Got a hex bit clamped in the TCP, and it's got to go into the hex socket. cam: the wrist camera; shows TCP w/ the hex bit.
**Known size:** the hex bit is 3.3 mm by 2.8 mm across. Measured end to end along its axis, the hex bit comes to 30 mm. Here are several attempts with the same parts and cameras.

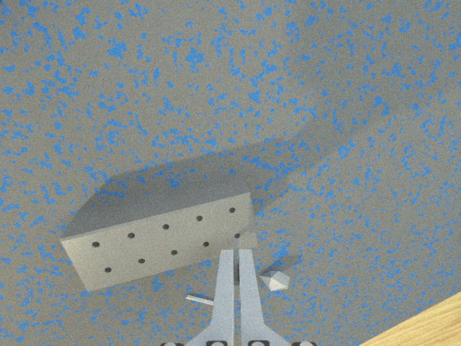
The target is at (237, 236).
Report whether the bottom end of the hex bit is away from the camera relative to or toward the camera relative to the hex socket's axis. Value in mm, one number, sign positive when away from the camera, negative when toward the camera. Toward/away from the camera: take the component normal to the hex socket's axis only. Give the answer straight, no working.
+0.1
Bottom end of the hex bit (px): (235, 240)

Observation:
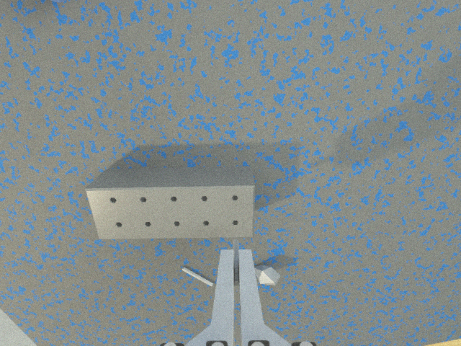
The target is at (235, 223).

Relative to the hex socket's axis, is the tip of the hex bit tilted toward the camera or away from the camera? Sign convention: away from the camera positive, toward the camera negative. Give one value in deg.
0

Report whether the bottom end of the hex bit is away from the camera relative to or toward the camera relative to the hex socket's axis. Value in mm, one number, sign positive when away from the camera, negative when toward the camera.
0.0
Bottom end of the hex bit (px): (235, 240)

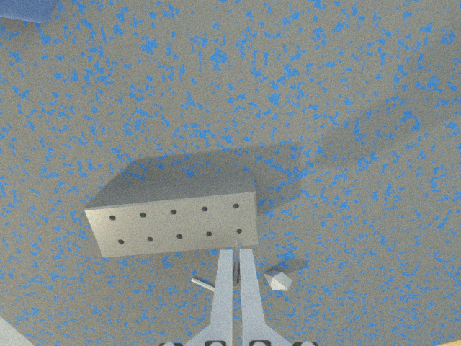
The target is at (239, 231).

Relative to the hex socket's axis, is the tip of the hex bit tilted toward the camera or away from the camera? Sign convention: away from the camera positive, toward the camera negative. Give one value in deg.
-1

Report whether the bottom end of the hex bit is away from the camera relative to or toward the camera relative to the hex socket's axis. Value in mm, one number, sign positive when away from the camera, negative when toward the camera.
-1.6
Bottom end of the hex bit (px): (239, 240)

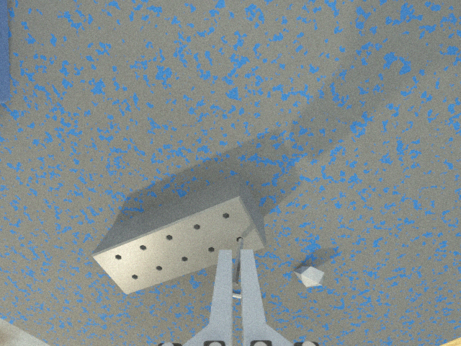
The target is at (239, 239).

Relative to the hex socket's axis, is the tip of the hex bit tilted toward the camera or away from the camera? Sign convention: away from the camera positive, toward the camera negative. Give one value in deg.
-2

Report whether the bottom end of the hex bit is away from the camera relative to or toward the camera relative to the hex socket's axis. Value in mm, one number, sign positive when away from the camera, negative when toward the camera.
-1.3
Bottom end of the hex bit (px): (241, 239)

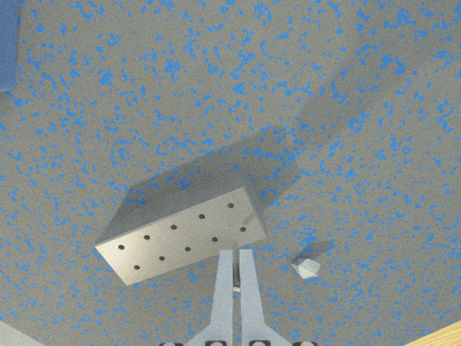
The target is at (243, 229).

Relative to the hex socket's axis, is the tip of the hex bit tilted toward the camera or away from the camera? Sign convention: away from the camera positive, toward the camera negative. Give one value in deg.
+2

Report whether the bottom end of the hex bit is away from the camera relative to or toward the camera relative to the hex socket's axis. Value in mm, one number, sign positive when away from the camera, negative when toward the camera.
+2.4
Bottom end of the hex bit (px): (234, 242)

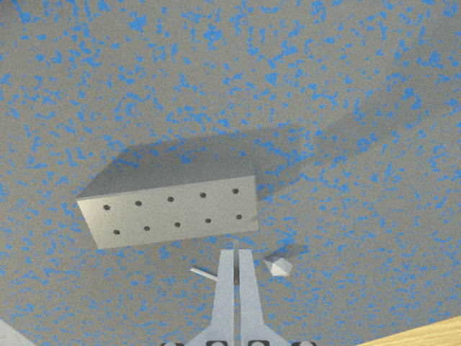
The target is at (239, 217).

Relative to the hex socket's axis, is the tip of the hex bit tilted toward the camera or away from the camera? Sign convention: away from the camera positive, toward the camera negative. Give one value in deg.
+2

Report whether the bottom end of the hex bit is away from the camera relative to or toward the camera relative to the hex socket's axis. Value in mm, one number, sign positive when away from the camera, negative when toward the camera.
+8.3
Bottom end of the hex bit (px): (235, 240)

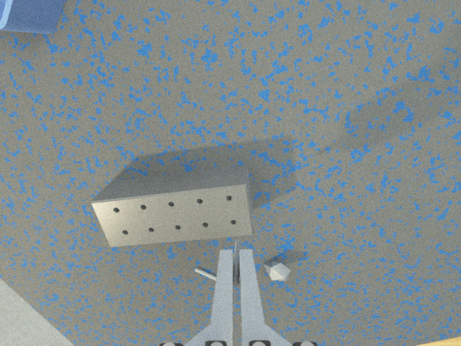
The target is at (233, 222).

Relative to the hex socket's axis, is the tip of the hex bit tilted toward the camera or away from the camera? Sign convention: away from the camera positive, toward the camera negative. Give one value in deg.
+1

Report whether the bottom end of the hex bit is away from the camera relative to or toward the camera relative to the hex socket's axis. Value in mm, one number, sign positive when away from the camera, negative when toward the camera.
-1.6
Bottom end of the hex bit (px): (238, 241)

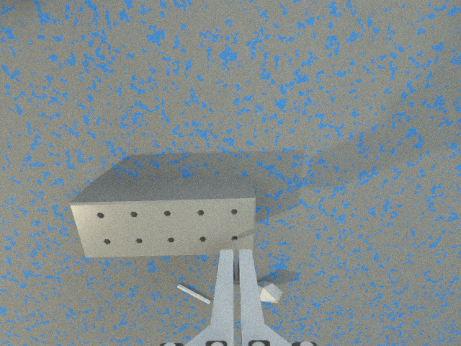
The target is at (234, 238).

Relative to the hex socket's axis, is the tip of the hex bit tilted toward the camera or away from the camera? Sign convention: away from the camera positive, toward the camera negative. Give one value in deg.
0

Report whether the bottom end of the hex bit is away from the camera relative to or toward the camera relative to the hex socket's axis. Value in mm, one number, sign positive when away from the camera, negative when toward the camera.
-0.1
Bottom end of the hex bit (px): (235, 241)
